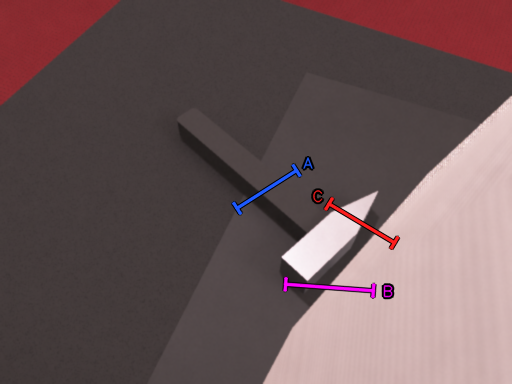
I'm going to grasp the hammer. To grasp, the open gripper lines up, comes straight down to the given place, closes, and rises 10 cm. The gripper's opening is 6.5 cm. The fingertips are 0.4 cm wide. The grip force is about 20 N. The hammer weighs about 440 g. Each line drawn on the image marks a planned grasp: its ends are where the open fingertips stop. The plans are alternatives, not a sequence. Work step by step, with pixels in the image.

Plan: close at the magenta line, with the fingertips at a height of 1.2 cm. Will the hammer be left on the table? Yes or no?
Open fingertips: (285, 284) and (373, 290)
Way in: clear.
The fingers overlap it by 1.3 cm from their tips.
They meet a corner or a slope.
That's too steep for friction to hold.
Answer: Yes

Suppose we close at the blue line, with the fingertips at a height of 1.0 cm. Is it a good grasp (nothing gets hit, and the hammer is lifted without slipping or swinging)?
Open fingertips: (237, 208) and (296, 170)
Way in: clear.
The fingers overlap it by 0.9 cm from their tips.
Width at the pads: 2.3 cm
Once gripped, the pads press on it about 5° from head-on.
Weight: about 440 g
Center of mass: (318, 235), 6.1 cm horizontally from the middle of where it's gripped
That's more twist than the pads can resist.
Answer: No
